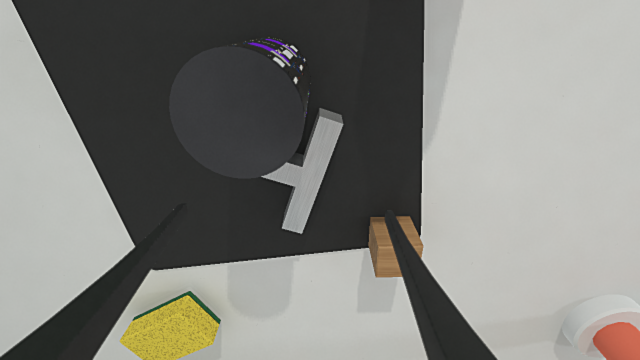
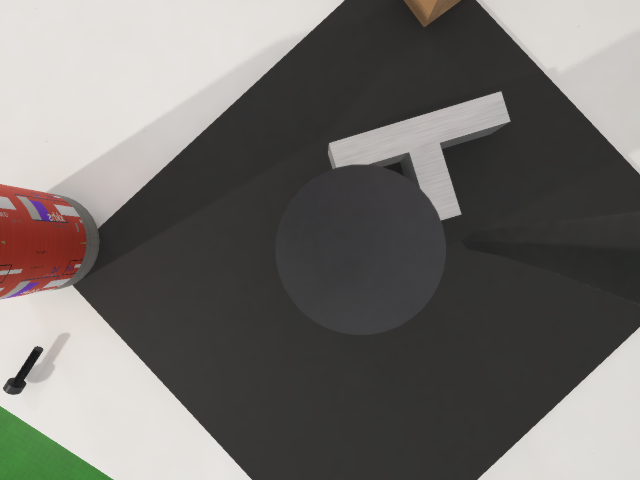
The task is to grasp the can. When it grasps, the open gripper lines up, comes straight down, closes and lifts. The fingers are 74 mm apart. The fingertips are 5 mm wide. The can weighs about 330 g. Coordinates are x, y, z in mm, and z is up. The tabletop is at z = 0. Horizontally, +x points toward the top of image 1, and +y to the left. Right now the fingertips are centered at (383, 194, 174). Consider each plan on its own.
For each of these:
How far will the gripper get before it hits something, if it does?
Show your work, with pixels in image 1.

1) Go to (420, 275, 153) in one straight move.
Path of the gripper's tip: (286, 211) to (75, 99)
Height above the table: 174 mm to 153 mm
Nothing is in the way.
Answer: All the way

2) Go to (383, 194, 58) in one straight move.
Path of the gripper's tip: (286, 211) to (302, 123)
Height above the table: 174 mm to 58 mm
After 52 mm, a finger hits the can at (222, 159).
Answer: About 52 mm

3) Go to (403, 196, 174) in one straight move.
Path of the gripper's tip: (286, 211) to (279, 163)
Height above the table: 174 mm to 174 mm
Nothing is in the way.
Answer: All the way
